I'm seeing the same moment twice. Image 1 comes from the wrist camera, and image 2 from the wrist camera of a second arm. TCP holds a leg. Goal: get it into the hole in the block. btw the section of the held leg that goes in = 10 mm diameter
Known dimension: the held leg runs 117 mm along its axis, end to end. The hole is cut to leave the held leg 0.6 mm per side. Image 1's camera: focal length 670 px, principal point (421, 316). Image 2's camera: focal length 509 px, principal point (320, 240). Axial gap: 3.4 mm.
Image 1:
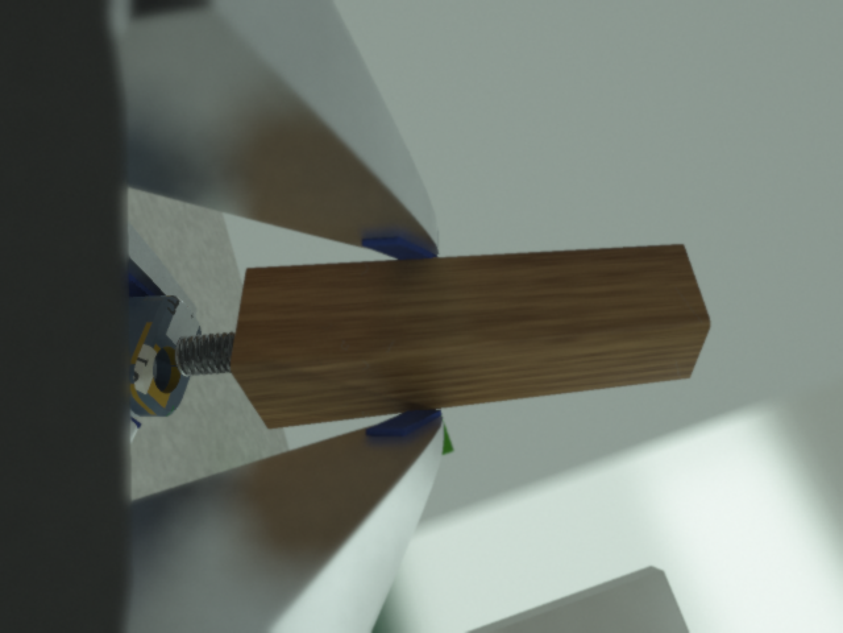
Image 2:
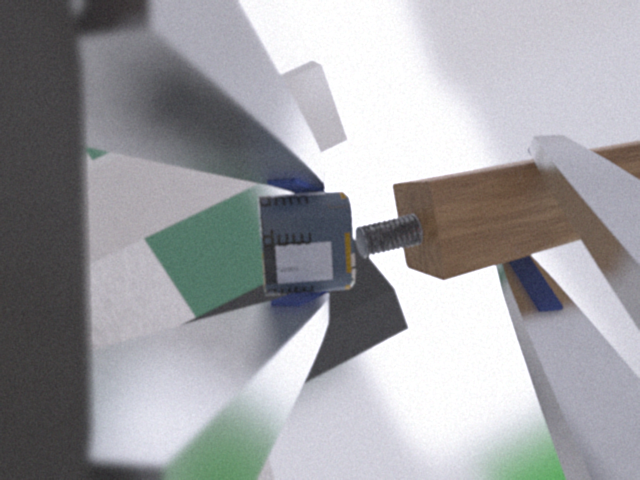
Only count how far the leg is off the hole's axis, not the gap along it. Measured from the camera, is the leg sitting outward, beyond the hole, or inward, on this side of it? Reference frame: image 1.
Outward

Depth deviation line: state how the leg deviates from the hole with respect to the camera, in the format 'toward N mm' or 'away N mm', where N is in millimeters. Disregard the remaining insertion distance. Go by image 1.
away 1.3 mm

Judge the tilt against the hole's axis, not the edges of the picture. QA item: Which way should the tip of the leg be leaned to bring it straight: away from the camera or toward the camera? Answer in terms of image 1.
The tip should be leaned 9° away from the camera.

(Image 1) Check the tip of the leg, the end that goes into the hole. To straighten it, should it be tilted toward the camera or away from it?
Away from it

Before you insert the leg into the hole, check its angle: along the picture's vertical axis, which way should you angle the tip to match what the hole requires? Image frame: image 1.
Up

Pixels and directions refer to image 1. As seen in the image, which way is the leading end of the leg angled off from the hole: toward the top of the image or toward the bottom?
bottom
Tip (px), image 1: (183, 356)
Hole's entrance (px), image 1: (167, 369)
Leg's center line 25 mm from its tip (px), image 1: (286, 347)
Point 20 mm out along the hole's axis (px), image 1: (244, 368)
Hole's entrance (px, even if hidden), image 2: (348, 253)
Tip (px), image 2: (360, 242)
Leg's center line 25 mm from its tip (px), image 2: (436, 224)
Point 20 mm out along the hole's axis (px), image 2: (413, 248)
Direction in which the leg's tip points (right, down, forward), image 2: [-0.95, 0.22, -0.21]
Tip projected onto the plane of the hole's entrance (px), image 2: (348, 242)
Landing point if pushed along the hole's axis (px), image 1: (170, 356)
